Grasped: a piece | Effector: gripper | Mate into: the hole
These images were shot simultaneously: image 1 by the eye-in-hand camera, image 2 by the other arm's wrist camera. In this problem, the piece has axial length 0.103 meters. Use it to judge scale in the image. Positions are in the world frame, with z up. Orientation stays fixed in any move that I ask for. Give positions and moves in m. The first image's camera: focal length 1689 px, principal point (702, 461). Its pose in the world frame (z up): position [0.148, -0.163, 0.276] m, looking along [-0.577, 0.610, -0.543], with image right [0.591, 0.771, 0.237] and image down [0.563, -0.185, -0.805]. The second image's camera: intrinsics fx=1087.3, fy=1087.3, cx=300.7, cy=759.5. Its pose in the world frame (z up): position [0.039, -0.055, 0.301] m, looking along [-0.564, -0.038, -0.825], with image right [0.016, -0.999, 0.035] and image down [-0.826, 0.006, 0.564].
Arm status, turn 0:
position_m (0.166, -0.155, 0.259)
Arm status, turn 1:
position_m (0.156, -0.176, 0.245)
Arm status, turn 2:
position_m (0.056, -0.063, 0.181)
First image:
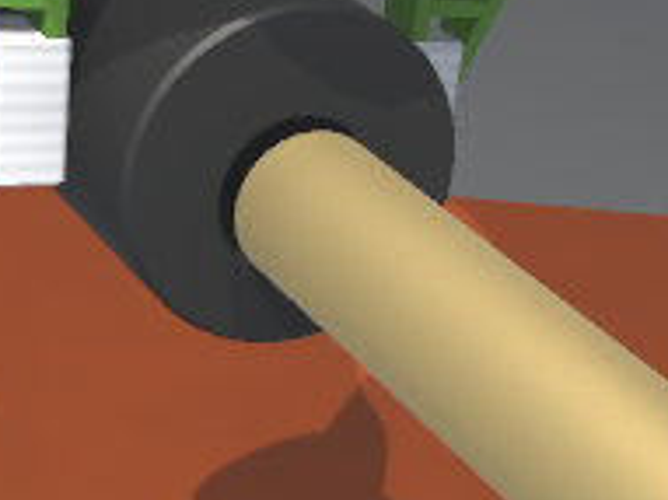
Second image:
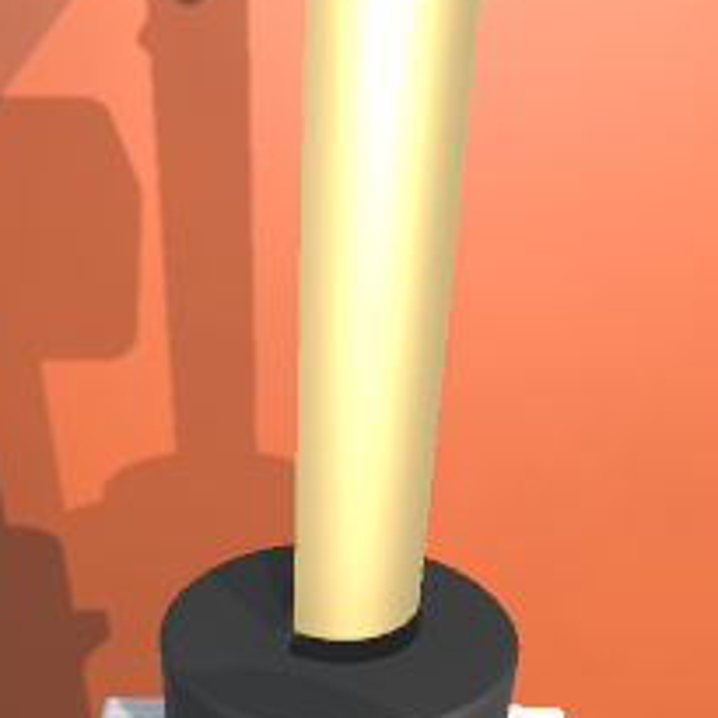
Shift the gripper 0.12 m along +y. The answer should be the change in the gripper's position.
(0.000, 0.120, 0.000)
